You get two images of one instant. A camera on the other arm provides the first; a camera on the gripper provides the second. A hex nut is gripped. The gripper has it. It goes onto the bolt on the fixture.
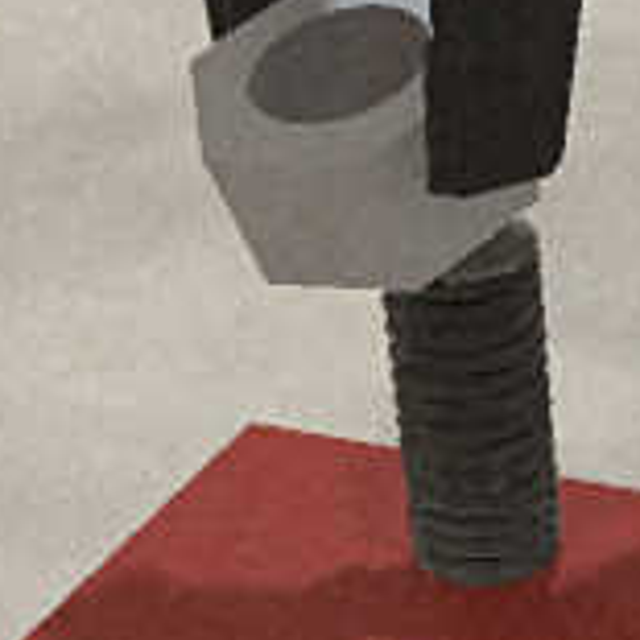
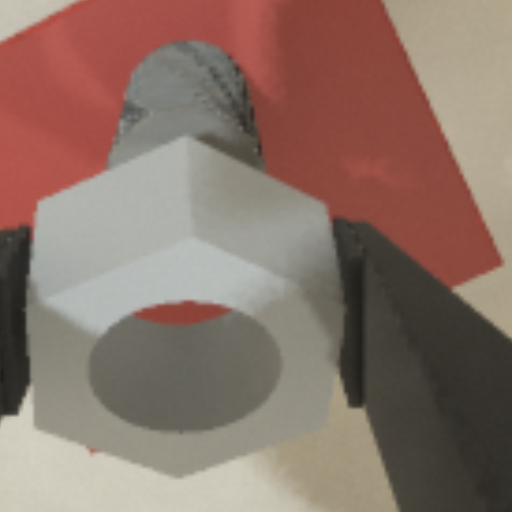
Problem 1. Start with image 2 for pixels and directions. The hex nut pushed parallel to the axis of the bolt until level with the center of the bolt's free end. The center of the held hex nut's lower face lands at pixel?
[181, 241]

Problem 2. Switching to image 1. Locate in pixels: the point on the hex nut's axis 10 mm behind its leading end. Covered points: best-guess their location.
[363, 118]

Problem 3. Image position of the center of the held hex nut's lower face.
[395, 192]

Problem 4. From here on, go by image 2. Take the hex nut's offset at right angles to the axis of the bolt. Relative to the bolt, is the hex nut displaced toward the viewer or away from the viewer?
Away from the viewer

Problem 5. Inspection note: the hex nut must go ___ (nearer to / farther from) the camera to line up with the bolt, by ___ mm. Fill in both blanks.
Nearer to, 7.3 mm

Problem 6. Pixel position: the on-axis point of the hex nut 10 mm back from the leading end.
[182, 323]

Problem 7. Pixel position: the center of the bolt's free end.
[185, 185]

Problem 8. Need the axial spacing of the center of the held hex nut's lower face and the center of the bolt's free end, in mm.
7.1

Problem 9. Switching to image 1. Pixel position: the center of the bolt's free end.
[456, 235]

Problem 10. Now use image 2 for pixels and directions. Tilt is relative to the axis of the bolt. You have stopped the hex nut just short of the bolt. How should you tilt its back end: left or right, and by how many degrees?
Left, 3.1°

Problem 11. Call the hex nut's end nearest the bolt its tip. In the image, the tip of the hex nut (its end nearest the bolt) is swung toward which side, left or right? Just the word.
left

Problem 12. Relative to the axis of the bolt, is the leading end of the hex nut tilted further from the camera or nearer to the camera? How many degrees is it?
18.9° nearer

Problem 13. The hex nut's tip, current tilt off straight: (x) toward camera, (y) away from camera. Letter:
x

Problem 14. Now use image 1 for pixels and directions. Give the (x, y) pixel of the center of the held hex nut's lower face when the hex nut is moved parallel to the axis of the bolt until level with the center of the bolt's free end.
[403, 252]

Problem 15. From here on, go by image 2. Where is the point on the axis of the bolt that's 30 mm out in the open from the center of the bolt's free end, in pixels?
[182, 285]

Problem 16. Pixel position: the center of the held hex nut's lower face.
[180, 263]
